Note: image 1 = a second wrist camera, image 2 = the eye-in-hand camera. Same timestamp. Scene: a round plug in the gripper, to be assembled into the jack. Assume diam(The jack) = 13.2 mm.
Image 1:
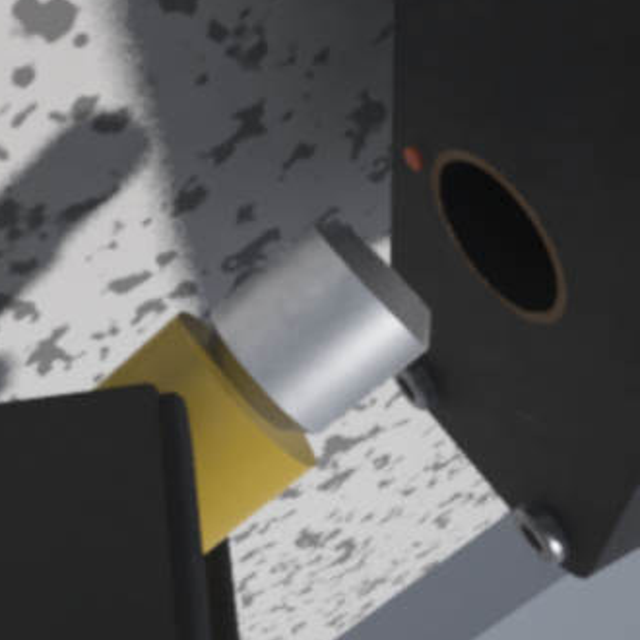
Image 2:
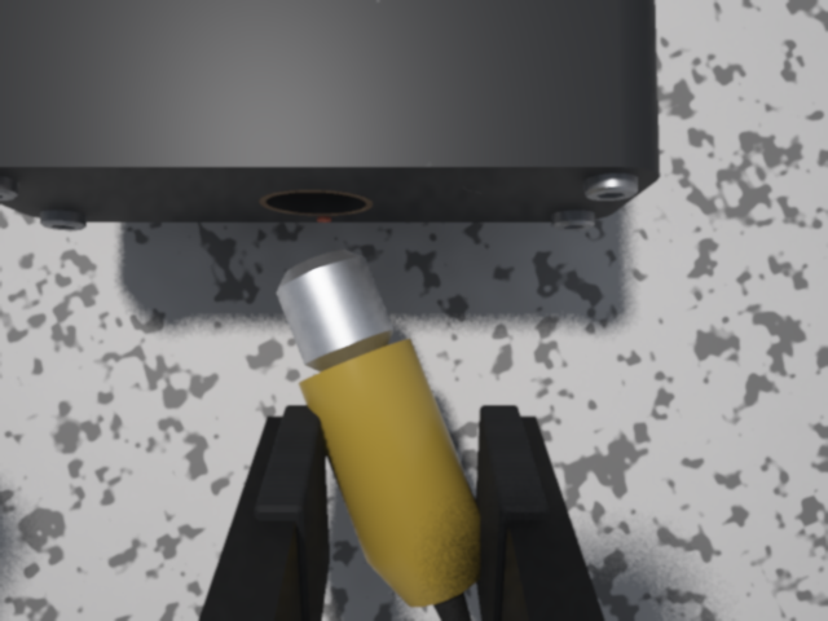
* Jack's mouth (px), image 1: (495, 237)
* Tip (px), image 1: (389, 267)
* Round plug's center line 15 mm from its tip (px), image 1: (237, 394)
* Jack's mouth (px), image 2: (316, 203)
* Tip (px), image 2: (316, 263)
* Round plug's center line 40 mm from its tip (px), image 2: (428, 548)
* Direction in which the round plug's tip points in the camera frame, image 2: [-0.37, -0.93, 0.08]
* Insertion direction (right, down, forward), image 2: [0.00, -1.00, 0.08]
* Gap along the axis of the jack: 7.6 mm
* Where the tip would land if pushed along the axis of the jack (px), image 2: (316, 207)
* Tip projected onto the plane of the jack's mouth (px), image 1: (476, 216)

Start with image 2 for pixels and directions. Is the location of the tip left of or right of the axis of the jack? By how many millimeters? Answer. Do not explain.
Right, 0.1 mm

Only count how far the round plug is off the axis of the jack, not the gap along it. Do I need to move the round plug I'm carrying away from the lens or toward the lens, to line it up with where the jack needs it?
I need to move it toward the lens.

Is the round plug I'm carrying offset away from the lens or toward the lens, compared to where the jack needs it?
It's offset away from the lens.

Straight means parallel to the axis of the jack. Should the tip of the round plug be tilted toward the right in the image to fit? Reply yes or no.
yes

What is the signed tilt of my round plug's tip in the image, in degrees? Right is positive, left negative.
-22°

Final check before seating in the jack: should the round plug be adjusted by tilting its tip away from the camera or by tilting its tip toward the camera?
It should be adjusted by tilting its tip 3° toward the camera.

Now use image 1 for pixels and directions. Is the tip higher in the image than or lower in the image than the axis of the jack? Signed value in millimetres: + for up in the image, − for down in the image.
+2.0

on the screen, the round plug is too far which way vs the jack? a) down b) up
b

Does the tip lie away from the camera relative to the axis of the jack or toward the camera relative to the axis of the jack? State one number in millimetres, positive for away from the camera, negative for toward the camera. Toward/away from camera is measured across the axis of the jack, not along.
+0.8

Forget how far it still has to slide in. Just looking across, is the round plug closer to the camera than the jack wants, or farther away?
farther away
